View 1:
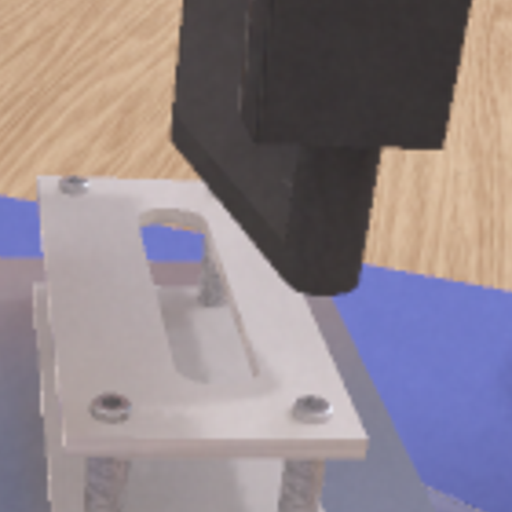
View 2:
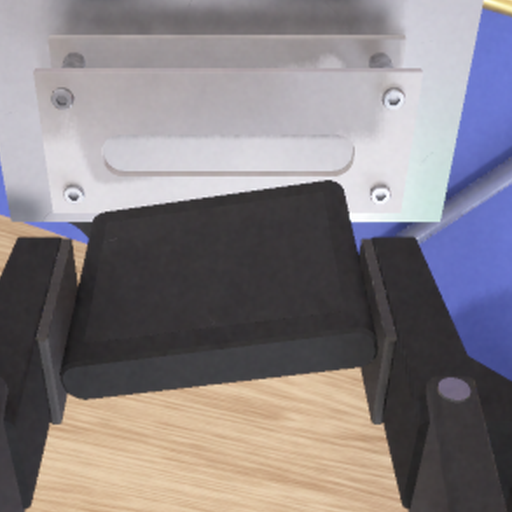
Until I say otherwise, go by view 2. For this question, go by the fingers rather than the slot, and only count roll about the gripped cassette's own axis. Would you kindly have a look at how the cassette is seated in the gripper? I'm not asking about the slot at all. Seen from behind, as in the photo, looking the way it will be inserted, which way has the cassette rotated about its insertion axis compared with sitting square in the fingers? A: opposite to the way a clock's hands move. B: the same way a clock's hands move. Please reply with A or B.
A
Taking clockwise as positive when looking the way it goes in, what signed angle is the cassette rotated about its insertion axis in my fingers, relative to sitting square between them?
-10°
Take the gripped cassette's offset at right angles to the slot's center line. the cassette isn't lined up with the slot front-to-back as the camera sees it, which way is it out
back, away from the camera
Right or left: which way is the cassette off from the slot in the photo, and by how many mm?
Left, 3 mm
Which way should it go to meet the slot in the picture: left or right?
Right
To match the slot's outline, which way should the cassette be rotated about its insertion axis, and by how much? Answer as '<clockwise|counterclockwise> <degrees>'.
clockwise 10
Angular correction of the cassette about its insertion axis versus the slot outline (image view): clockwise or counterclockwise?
clockwise
